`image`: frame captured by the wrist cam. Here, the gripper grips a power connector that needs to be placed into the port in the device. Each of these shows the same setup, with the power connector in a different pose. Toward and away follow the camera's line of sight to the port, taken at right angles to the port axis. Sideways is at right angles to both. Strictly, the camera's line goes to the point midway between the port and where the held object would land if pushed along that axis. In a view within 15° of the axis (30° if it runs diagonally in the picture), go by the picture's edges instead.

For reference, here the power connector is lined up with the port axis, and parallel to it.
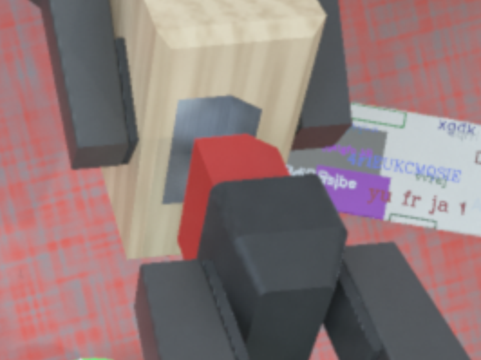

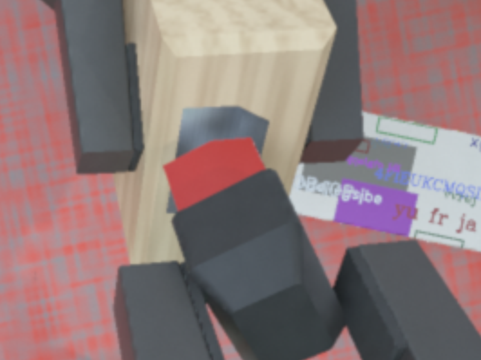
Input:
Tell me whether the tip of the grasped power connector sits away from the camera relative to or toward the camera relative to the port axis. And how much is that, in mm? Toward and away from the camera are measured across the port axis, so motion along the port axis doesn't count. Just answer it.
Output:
0.2 mm away

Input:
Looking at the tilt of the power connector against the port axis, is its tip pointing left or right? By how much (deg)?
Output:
3° left
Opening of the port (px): (217, 161)
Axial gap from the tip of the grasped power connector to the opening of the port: 6.2 mm

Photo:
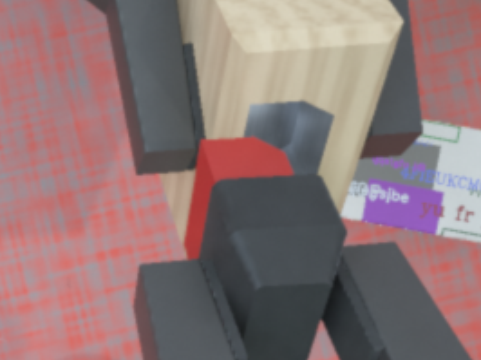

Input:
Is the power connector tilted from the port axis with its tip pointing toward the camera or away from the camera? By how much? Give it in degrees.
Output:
2° away

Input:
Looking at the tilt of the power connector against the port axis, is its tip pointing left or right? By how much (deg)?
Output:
1° right
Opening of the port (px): (280, 157)
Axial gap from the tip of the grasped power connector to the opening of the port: 7.1 mm

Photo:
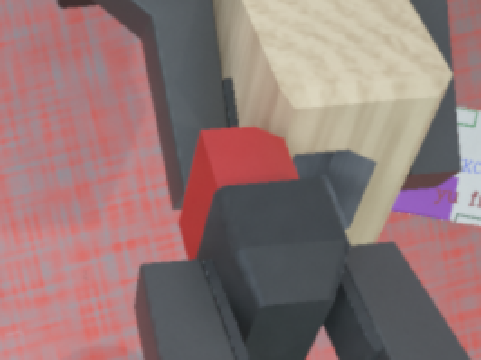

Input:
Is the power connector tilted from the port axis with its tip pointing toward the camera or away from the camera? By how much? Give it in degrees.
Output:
2° toward

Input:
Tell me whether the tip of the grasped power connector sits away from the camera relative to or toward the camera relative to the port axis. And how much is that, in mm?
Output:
14.2 mm toward

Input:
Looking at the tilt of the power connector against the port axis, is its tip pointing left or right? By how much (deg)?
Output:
1° right
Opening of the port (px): (320, 200)
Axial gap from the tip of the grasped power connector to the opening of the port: 0.6 mm
